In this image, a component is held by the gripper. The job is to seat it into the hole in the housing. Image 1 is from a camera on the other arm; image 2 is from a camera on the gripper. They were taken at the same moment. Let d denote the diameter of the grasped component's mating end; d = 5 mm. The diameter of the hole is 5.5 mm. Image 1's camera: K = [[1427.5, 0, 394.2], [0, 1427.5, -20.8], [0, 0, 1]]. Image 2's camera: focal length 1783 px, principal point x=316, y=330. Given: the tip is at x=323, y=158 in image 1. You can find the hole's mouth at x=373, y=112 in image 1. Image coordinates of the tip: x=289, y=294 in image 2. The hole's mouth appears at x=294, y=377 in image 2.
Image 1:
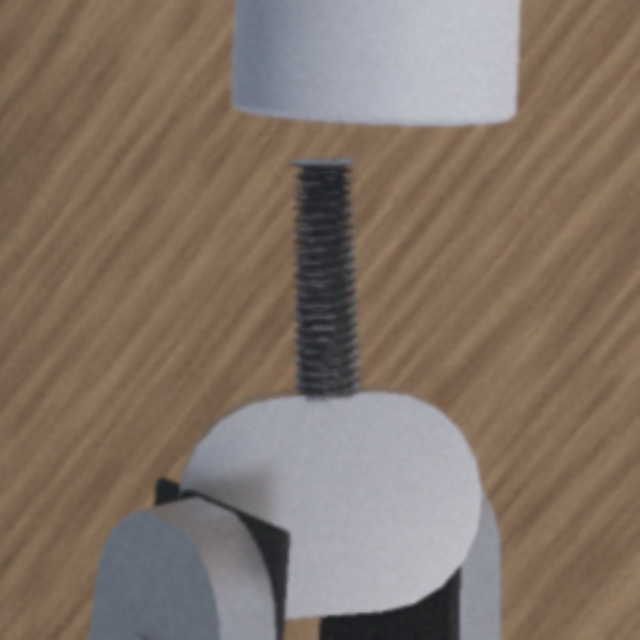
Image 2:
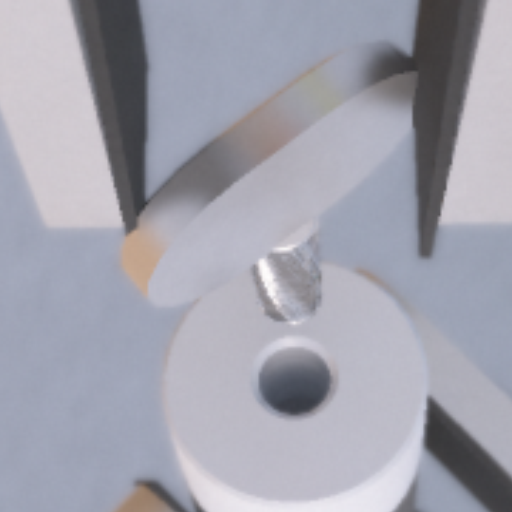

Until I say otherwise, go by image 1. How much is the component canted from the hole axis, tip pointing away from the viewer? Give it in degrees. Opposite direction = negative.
3.8
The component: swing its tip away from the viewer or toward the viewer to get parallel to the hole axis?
Toward
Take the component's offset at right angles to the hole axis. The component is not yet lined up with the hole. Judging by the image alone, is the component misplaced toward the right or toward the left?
Toward the left
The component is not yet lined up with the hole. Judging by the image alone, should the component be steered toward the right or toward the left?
Toward the right
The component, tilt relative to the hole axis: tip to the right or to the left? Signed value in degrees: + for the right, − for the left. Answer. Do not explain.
-3.5
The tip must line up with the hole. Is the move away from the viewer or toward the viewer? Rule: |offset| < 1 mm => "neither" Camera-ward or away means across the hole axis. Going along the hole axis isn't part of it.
Toward
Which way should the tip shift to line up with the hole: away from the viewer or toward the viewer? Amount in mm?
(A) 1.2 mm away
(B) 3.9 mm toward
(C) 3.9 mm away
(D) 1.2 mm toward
B
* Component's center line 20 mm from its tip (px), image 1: x=328, y=433
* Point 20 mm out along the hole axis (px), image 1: x=361, y=392
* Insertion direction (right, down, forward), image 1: [0.04, -1.00, 0.02]
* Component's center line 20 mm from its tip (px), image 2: x=278, y=200
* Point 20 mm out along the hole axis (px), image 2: x=283, y=272
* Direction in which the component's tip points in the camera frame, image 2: [0.02, 0.28, 0.96]
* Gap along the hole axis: 3.9 mm
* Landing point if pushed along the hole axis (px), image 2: x=291, y=314
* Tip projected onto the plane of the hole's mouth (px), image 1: x=325, y=106
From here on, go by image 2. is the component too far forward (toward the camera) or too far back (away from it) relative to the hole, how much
too far back, 5.2 mm
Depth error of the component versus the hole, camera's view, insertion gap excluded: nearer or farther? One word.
farther
